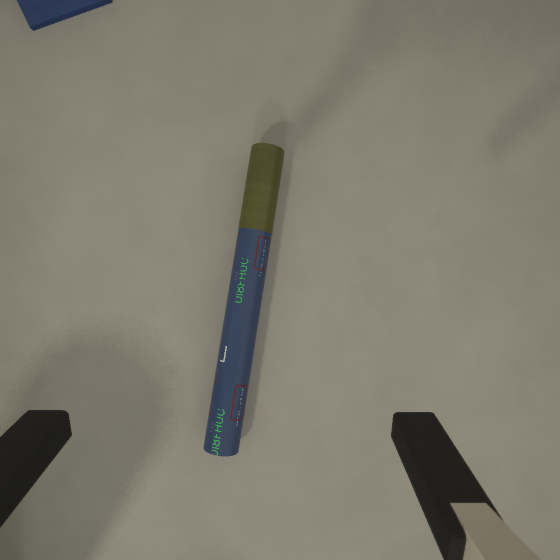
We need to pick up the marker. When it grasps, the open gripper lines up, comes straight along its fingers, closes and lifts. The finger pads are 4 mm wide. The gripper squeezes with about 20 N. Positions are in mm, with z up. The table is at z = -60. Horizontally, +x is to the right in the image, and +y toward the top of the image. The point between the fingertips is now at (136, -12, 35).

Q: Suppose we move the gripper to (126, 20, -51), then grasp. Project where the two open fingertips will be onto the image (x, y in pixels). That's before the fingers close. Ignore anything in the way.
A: (150, 295) and (310, 296)

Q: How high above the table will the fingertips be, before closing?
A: 9 mm

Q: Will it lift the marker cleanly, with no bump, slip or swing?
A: Yes.

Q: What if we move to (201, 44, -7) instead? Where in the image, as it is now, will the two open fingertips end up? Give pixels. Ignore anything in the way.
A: (326, 224) and (535, 226)

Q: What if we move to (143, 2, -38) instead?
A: (179, 336) and (354, 338)

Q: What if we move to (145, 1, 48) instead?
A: (85, 377) and (454, 379)
